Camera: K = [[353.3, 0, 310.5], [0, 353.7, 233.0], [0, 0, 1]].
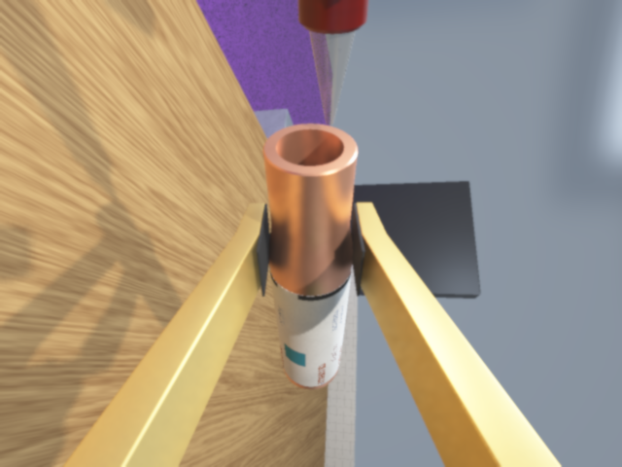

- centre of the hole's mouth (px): (310, 146)
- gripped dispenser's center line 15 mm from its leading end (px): (331, 65)
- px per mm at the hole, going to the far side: 2.1
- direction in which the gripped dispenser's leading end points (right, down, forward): [0.01, 0.69, 0.73]
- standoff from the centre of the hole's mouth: 2.8 mm
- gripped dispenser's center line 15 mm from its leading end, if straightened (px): (331, 64)
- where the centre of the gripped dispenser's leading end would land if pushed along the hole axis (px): (329, 132)

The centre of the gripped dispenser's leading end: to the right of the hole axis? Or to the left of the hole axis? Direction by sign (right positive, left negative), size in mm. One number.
5.0

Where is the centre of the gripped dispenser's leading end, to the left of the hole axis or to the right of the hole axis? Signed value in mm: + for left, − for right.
-5.0

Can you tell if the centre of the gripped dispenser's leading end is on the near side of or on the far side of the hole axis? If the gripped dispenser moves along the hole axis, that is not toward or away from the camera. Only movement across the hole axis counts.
far side

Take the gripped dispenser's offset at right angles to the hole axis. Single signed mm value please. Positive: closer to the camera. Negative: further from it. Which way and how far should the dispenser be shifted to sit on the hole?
7.3

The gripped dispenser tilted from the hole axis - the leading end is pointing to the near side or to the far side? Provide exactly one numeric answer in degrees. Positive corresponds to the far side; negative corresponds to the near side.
1.0
